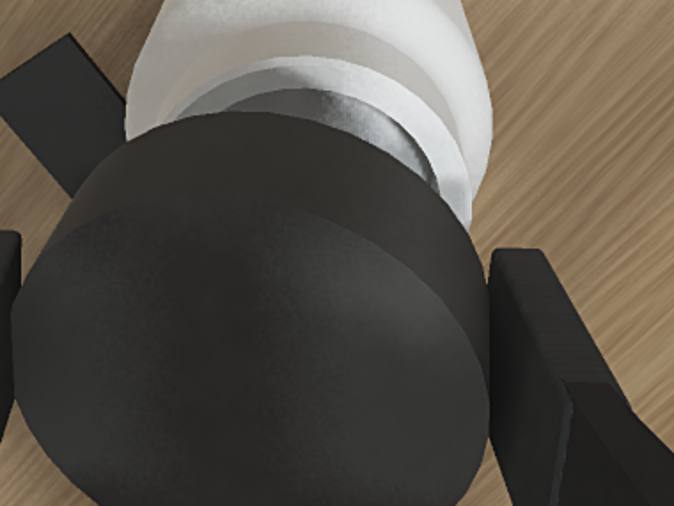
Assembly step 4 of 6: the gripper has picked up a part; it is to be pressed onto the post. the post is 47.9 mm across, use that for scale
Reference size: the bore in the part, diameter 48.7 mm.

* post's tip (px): [303, 214]
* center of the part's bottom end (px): [268, 297]
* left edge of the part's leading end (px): [60, 262]
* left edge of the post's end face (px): [141, 201]
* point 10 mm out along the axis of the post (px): [300, 255]
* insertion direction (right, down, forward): [0.03, -0.32, 0.95]
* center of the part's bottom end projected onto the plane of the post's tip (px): [277, 209]
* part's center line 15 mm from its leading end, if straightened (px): [260, 381]
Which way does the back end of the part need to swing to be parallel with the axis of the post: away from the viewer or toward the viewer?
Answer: toward
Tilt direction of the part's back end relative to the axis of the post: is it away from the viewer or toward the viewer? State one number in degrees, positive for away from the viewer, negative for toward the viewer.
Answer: +6
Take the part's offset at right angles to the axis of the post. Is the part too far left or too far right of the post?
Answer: left
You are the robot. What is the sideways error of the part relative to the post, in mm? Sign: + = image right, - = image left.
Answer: -3.6 mm
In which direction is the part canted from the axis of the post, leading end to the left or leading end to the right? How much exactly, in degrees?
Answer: right, 7 degrees
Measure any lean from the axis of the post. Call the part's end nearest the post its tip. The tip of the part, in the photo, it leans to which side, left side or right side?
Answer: right
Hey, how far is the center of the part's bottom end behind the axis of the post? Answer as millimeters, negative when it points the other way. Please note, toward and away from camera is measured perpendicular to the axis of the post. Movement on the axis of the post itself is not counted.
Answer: -0.5
